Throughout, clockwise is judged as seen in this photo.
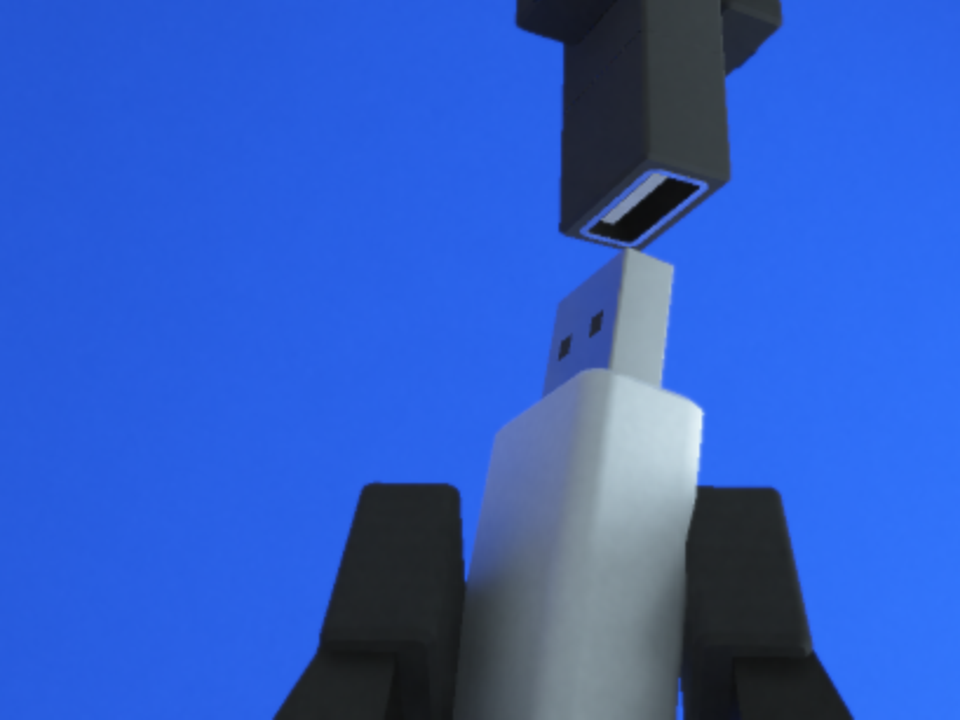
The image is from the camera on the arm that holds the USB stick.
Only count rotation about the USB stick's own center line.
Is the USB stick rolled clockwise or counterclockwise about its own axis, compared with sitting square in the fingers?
clockwise
